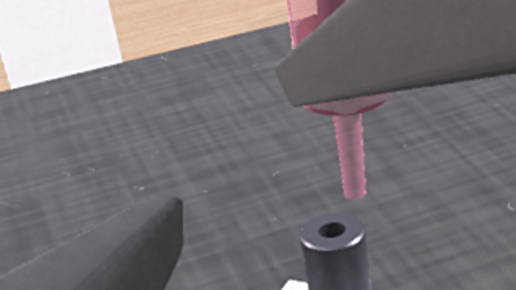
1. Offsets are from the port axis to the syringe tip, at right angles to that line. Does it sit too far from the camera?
No.
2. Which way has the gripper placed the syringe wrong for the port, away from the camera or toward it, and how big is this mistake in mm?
Toward the camera, 5 mm.
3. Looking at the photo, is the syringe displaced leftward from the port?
No
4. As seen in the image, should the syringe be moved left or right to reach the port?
Left
